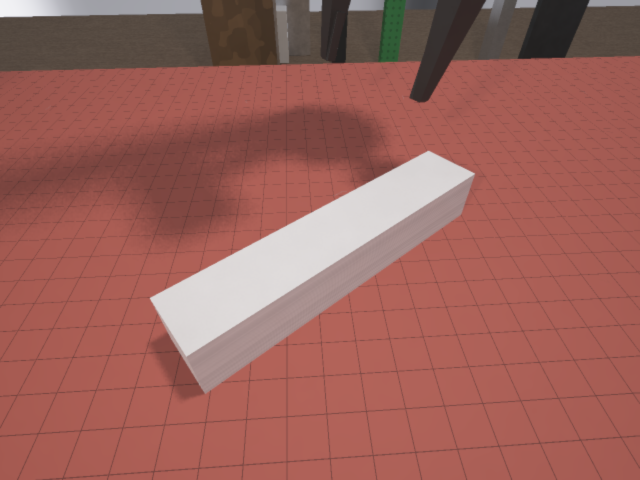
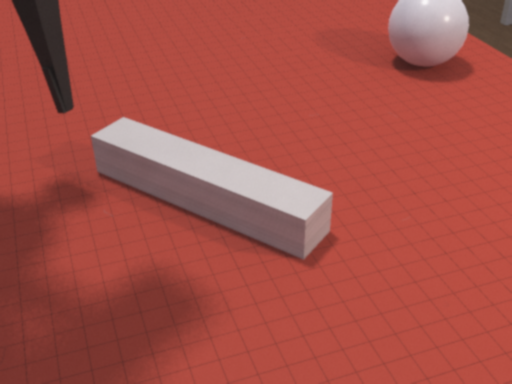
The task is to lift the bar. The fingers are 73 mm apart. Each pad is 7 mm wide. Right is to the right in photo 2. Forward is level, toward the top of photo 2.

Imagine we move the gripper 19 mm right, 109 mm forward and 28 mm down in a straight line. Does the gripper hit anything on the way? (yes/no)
no
